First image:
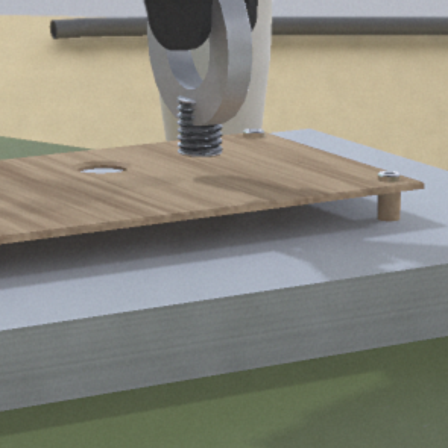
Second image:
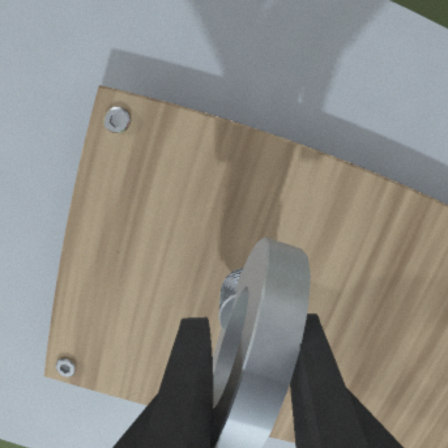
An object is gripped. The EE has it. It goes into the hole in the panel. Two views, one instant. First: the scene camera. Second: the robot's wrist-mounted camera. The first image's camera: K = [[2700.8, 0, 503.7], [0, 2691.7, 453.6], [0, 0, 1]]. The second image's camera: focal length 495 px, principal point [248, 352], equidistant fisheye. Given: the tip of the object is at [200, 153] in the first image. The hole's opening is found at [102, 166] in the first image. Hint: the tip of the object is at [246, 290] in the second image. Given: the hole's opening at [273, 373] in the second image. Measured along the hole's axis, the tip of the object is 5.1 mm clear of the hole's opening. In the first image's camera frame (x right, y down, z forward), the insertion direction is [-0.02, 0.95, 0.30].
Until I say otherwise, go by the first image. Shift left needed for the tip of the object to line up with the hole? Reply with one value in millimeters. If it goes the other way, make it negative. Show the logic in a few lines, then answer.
Tip at [200, 153], hole at [102, 166]
Gap along the axis ≈ 5.1 mm
Pushed straight in, it lands at [200, 176]
Its miss has a component of 98.2 px right
Scale that way ≈ 4.64 px/mm
Offset = 98.2 / 4.64 = 21.2 mm
Answer: 21.2
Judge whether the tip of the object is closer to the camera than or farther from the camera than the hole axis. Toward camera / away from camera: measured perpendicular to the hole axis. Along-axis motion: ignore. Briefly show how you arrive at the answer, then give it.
The first image: tip at [200, 153], hole at [102, 166]
The second image: tip at [246, 290], hole at [273, 373]
Let g be the gap along the axis, d the offset away from the first image's camera, and s the offset to the right in the first image
s ≈ 21.2 mm
In the first image it looks 2.7 mm out along the axis: 0.98 g + 0.2 d = 2.7
In the second image it looks -3.6 mm across the axis (right is positive): -0.8 d - 0.59 s = -3.6
Solving: g = 5.0 mm, d = -11.1 mm
Answer: Closer
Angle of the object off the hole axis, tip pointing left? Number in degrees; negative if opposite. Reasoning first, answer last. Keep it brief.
Tip at [200, 153]
20 mm back along its center line: [199, 61]
If it were straight, that would be at [198, 61]
The difference has a component of 0.9 px right
At about 4.72 px/mm, that's 0.9 / 4.72 = 0.2 mm
Its back end leans asin(0.2 / 20) = 1° that way, so its tip points left
Answer: 1
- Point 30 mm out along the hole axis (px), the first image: [98, 30]
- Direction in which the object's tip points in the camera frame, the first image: [-0.03, 0.95, 0.31]
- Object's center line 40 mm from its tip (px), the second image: [248, 419]
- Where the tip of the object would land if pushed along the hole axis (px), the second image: [245, 279]
